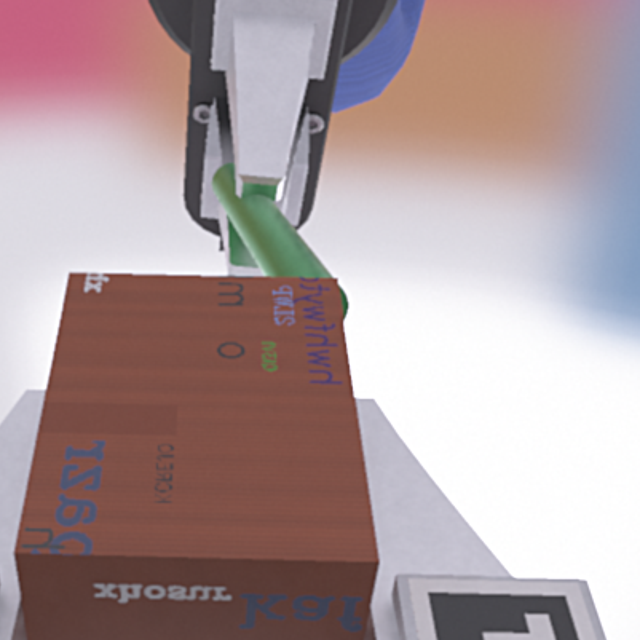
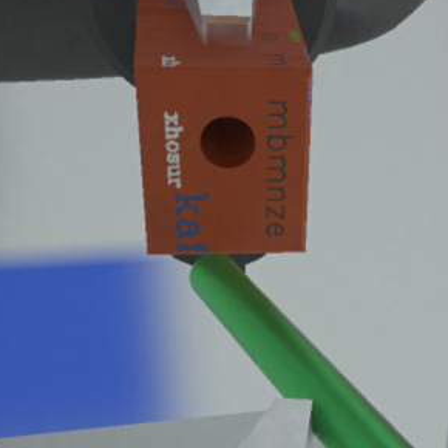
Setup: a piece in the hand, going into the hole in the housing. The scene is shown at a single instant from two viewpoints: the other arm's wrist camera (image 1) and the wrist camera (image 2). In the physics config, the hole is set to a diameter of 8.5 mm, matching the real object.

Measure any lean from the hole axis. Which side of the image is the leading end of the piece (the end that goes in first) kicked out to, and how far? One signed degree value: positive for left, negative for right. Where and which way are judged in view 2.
18°
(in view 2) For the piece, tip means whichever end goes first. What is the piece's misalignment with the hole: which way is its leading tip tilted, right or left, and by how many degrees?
Left, 18 degrees
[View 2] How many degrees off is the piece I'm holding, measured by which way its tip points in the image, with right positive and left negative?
-18°
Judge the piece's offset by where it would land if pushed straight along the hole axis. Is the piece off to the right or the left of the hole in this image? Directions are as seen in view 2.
The left
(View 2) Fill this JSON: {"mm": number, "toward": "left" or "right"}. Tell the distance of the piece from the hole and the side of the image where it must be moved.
{"mm": 4.3, "toward": "right"}
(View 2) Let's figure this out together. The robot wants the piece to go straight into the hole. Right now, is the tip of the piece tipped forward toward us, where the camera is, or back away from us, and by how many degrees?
Back away from us, 7 degrees.
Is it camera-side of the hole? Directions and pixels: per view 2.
No.
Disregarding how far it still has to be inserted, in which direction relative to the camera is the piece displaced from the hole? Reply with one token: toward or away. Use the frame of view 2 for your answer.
away
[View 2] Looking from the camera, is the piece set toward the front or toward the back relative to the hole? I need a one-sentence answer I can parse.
It is set toward the back.
